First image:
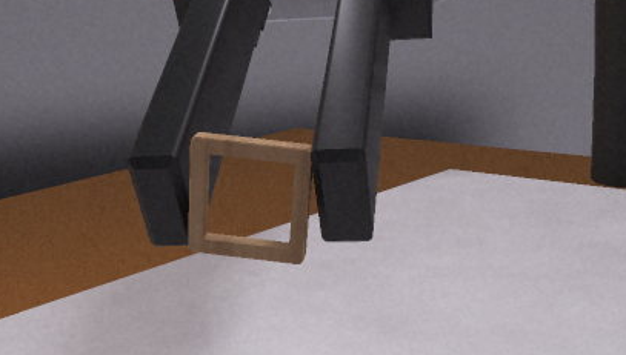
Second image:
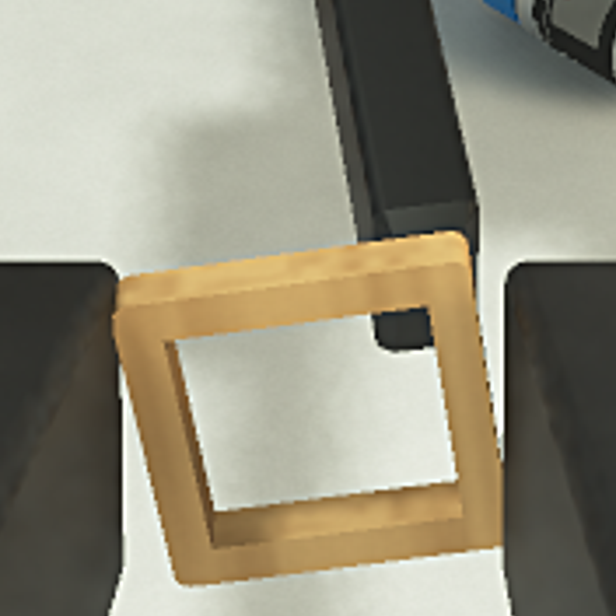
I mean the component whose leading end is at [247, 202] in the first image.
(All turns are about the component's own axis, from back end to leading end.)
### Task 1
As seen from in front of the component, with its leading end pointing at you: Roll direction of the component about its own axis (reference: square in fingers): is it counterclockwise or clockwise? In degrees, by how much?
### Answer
8.8 degrees clockwise

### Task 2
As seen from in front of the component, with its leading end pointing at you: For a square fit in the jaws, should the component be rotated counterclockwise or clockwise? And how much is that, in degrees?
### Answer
8.8 degrees counterclockwise

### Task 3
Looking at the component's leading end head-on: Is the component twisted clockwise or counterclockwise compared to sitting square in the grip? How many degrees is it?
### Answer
8.8 degrees clockwise

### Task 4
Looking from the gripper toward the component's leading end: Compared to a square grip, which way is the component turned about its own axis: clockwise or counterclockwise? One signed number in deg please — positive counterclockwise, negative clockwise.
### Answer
8.8
